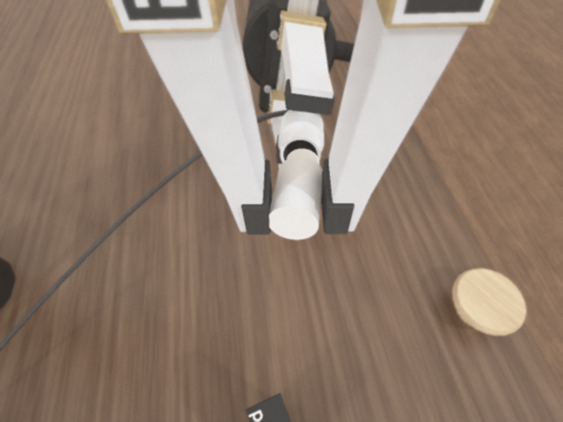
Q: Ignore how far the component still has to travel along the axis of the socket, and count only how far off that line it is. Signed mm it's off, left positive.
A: -1.2 mm
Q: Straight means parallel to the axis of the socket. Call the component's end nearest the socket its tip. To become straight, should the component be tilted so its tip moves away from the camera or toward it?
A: It should be tilted so its tip moves away from the camera.
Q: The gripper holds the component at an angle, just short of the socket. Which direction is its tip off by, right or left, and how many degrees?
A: Right, 4 degrees
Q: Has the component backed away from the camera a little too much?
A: No
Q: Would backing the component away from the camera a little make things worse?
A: No
